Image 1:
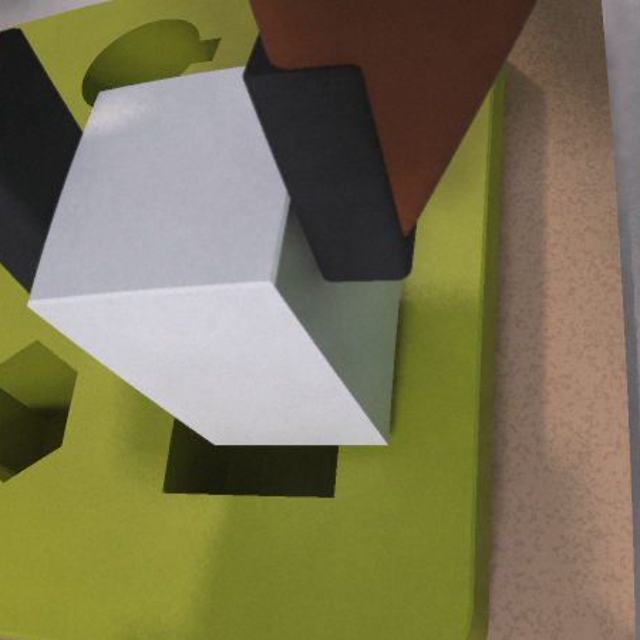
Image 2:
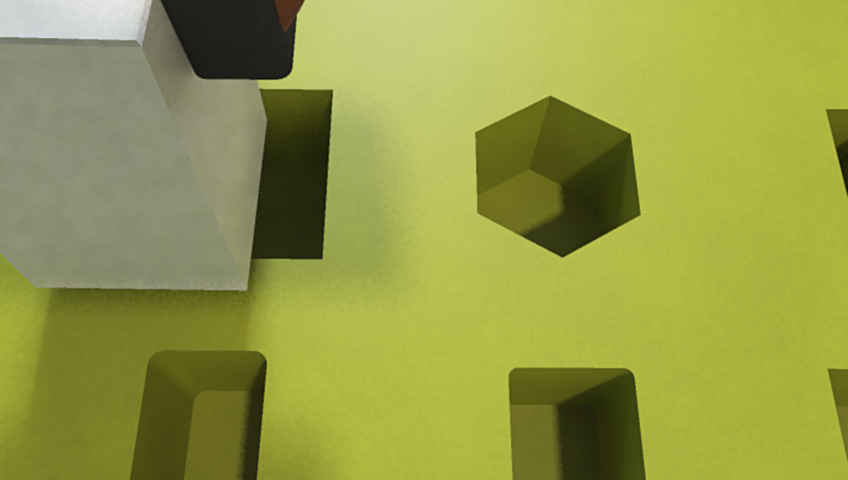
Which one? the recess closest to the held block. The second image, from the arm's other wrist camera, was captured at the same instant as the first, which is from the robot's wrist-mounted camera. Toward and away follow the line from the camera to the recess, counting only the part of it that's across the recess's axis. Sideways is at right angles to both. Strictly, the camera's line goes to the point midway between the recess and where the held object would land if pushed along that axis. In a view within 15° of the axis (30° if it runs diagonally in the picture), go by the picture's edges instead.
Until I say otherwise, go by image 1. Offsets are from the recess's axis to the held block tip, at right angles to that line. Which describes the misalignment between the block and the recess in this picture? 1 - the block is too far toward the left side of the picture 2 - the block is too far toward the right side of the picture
2
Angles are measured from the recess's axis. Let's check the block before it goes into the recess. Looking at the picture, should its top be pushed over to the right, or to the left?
Right
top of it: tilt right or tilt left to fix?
right
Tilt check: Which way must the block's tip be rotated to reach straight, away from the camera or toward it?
The tip must be rotated 1.6° toward the camera.
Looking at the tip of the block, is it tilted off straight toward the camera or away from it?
Away
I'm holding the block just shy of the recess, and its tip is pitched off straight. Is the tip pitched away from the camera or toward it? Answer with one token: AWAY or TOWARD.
AWAY
